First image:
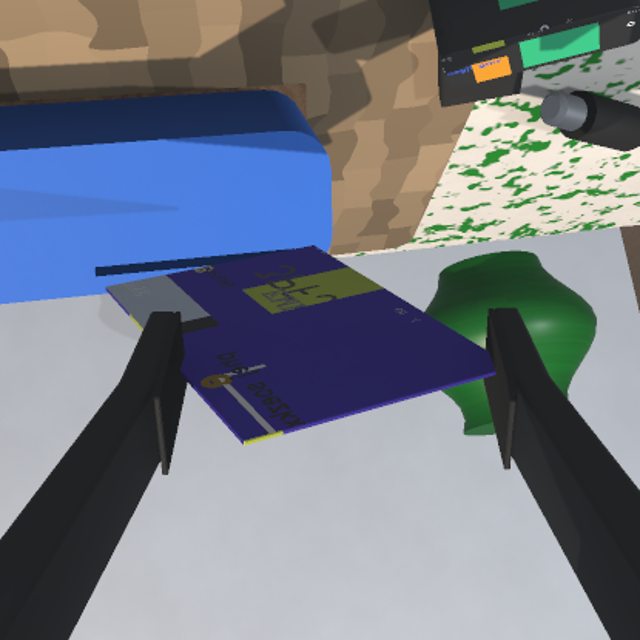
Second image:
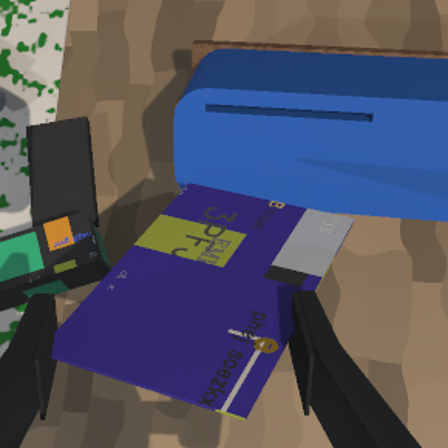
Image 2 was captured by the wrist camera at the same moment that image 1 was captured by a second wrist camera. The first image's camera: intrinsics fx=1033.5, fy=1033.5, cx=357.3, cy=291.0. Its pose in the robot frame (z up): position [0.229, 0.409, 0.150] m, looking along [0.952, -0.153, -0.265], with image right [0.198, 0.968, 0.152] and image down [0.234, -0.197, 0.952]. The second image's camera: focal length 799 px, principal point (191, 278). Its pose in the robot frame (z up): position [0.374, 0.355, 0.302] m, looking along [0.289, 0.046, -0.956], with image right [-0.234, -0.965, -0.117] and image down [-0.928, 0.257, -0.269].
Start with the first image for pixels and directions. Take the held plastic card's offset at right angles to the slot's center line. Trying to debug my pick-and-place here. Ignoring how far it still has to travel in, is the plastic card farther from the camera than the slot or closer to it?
Closer
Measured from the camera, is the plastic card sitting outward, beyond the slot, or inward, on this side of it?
Inward
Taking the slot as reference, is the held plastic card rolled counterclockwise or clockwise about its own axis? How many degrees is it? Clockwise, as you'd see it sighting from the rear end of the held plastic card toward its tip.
0°
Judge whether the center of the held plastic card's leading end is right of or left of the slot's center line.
Right
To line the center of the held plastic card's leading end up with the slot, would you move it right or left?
Left
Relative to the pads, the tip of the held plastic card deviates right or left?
Left
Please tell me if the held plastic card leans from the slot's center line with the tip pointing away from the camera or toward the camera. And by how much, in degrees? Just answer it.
Away, 3°
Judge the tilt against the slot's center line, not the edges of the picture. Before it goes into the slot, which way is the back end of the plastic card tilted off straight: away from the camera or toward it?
The back end is tilted 3° toward the camera.
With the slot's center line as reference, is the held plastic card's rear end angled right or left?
Right
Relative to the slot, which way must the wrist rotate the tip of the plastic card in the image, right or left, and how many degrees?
Right, 16 degrees
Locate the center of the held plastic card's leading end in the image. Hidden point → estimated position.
(214, 266)
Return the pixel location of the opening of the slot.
(196, 262)
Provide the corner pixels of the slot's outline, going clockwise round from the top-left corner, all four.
(94, 267), (294, 248), (294, 257), (95, 276)
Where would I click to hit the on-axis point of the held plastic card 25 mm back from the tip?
(253, 297)
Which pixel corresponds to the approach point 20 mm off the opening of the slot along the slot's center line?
(203, 292)
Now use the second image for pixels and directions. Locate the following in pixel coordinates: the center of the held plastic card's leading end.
(268, 200)
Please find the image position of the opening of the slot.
(287, 112)
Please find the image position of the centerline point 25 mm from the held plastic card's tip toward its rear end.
(237, 244)
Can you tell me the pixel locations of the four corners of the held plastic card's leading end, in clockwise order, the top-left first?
(193, 183), (350, 217), (350, 219), (193, 185)
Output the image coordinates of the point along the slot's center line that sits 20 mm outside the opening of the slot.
(283, 135)
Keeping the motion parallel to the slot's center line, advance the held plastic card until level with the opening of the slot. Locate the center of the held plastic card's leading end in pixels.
(278, 152)
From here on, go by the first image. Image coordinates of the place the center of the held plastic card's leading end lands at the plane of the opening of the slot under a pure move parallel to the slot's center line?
(201, 213)
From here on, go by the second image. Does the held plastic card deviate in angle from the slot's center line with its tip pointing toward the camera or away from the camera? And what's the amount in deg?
Toward, 7°
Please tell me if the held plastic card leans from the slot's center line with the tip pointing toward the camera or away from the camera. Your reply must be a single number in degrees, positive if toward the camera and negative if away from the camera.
7
